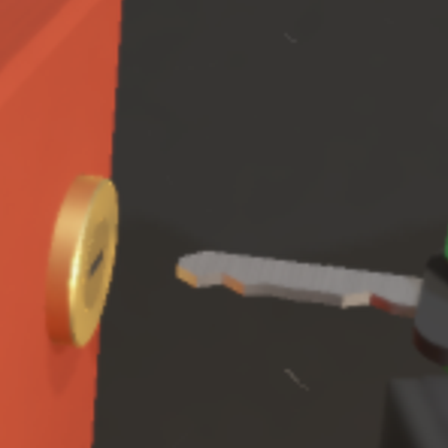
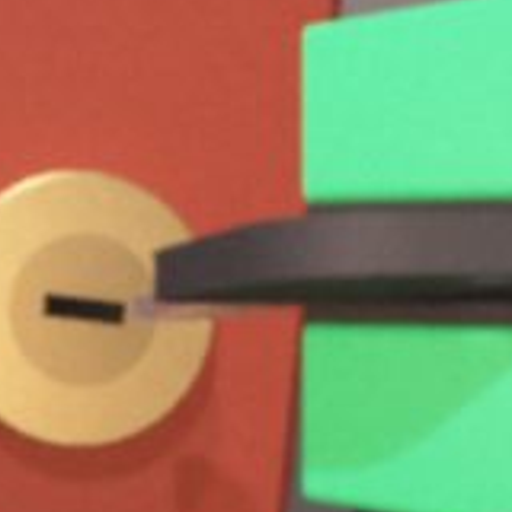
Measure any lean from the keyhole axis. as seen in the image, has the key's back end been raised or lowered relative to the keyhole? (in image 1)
it's been raised.

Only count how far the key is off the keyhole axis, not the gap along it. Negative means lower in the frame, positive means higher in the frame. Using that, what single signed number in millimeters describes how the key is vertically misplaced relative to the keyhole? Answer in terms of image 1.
+1 mm

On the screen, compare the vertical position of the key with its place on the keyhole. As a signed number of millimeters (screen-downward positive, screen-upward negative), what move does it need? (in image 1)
+1 mm

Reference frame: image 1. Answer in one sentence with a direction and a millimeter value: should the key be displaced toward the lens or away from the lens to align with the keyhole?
It should be displaced 3 mm toward the lens.
